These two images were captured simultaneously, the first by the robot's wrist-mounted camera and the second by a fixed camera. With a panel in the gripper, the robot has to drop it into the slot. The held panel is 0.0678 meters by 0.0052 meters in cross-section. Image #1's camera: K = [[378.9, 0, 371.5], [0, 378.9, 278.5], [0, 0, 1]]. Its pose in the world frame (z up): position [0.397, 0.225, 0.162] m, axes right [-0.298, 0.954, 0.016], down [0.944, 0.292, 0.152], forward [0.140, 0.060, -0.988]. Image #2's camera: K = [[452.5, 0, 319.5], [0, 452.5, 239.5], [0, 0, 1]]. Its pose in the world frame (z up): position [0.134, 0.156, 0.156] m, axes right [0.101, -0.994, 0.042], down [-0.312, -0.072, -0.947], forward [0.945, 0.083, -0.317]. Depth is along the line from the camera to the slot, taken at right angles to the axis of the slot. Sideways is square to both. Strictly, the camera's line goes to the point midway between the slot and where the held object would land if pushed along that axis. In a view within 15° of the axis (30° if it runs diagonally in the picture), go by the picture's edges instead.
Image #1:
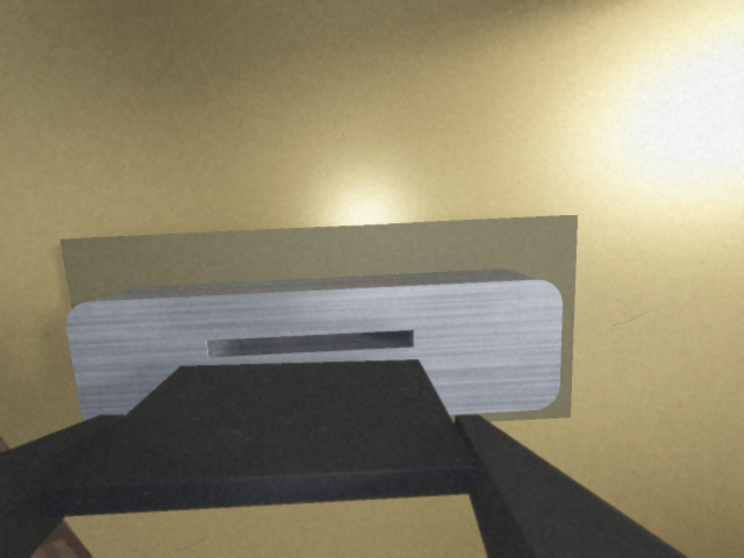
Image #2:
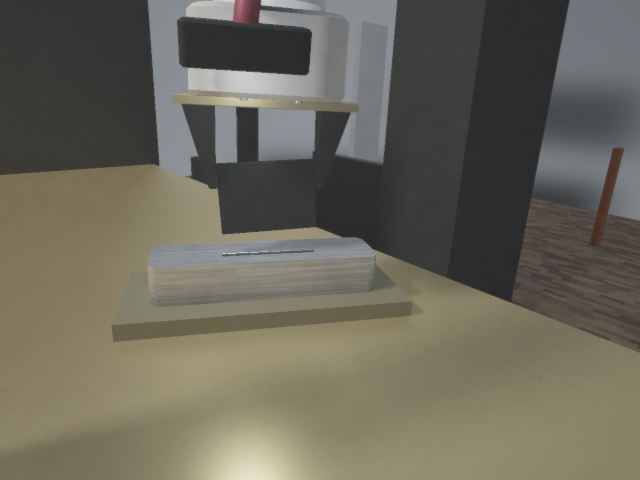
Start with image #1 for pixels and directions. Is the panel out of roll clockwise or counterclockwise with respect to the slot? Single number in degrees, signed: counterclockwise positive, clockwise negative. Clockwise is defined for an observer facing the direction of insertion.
-3
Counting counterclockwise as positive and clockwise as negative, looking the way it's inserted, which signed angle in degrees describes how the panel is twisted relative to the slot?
-3°
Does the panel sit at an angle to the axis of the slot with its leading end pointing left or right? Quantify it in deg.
left, 3°
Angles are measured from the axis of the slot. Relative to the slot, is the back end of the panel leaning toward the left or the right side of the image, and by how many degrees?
Toward the right side, 3 degrees
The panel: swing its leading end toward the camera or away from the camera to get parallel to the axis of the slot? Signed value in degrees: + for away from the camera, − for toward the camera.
-1
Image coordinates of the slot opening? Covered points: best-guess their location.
(310, 344)
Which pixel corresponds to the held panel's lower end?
(302, 370)
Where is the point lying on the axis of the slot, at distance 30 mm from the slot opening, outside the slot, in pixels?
(293, 381)
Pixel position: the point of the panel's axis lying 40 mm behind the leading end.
(280, 454)
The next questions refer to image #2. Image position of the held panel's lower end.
(269, 229)
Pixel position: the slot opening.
(269, 252)
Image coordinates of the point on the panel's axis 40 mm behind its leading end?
(266, 175)
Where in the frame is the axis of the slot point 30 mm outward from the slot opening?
(270, 213)
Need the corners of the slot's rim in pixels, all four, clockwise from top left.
(222, 253), (314, 249), (316, 252), (222, 256)
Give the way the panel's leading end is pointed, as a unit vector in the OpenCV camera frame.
[0.02, 0.94, 0.33]
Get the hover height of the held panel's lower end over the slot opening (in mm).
16.9 mm
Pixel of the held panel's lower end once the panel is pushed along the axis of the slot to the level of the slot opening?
(269, 251)
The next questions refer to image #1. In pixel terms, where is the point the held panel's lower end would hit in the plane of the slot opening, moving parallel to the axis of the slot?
(311, 351)
